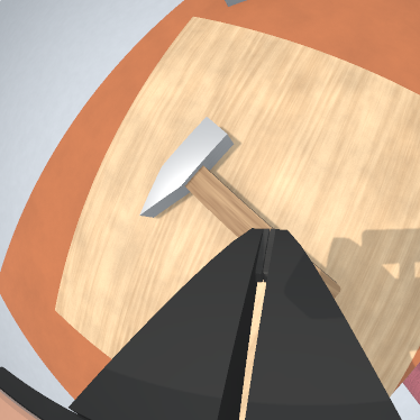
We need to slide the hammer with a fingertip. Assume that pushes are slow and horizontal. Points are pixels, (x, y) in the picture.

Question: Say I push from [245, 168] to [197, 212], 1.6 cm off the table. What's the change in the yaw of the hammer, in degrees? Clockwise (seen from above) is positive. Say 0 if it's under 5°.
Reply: 48
